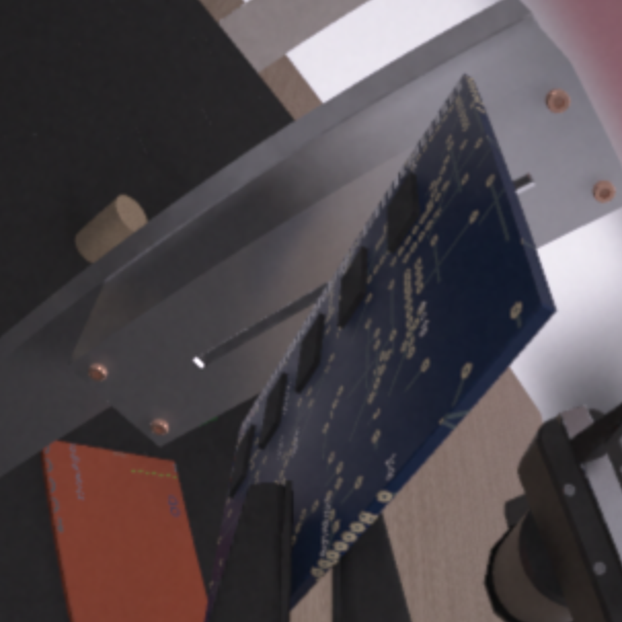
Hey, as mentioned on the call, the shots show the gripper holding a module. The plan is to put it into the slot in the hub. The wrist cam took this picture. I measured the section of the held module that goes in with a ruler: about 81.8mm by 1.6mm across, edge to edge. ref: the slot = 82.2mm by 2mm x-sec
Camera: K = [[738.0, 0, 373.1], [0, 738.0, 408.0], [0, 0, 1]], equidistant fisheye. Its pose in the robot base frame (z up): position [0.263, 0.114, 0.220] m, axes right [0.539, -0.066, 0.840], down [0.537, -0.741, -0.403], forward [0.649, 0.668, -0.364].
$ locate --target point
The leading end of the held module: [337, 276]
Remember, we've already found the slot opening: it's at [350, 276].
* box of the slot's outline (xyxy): [201, 179, 525, 362]
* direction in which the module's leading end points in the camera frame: [0.01, -0.67, 0.74]
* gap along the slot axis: 21 mm
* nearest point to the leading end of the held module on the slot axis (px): [349, 339]
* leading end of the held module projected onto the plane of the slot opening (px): [339, 217]
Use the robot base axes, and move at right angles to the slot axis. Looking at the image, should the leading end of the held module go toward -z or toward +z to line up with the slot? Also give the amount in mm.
-z, 6 mm
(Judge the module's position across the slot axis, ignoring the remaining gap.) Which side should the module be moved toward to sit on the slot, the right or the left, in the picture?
right
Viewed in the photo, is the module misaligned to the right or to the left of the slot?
Left
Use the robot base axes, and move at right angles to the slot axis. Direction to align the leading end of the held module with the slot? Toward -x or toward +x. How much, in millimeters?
+x, 12 mm
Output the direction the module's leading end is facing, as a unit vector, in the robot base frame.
[0.13, 0.99, 0.01]
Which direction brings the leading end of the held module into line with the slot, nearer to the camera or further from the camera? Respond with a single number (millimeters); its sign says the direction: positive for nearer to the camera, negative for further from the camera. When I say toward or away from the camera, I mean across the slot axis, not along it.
-14
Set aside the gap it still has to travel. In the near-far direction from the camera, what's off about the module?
It's too near the camera.
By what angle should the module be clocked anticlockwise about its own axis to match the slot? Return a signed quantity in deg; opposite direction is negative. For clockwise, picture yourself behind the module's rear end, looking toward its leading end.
-28
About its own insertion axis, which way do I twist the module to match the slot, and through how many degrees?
Clockwise, through 28 degrees.
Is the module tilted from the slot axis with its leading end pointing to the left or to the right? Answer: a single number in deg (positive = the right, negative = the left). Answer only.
+2
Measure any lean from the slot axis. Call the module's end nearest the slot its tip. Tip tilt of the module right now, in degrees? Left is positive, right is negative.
-2°
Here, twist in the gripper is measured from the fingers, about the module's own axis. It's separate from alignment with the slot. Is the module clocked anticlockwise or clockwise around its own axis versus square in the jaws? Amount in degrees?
clockwise, 25°
